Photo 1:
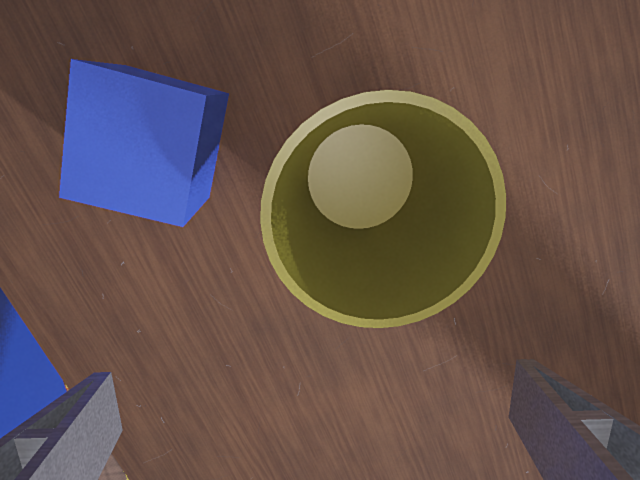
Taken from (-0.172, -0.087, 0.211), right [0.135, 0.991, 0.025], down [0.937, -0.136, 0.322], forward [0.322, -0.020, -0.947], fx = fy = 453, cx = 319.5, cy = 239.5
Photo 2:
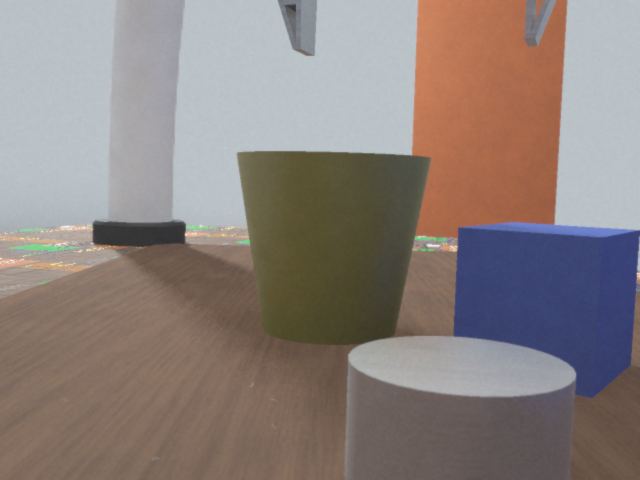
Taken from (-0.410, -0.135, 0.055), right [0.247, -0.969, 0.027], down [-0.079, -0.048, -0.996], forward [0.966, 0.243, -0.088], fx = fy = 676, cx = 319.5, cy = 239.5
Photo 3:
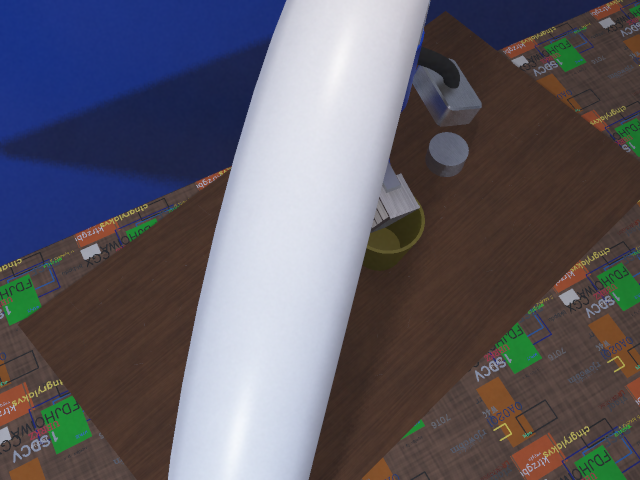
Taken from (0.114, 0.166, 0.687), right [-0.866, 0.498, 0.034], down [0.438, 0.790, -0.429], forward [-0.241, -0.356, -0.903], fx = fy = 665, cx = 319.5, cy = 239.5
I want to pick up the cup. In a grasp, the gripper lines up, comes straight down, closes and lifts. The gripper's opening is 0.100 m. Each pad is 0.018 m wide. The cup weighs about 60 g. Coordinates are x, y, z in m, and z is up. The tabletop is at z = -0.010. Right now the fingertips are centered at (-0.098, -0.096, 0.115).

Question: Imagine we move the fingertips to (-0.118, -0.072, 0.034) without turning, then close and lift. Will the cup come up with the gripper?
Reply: Yes

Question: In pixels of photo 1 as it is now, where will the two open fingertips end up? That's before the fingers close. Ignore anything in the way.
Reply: (240, 222) and (484, 215)
